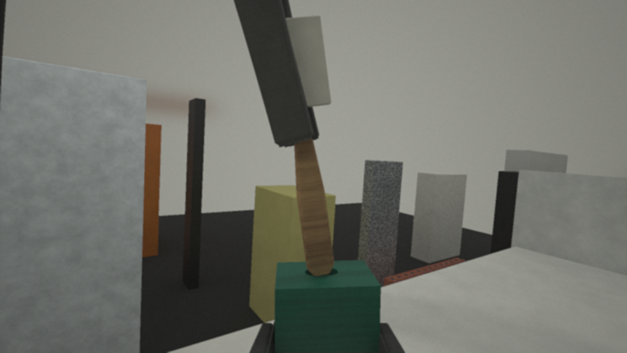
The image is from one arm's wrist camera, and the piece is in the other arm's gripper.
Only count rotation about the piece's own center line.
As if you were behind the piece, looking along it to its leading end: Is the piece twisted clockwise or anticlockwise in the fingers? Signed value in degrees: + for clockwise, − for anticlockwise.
-18
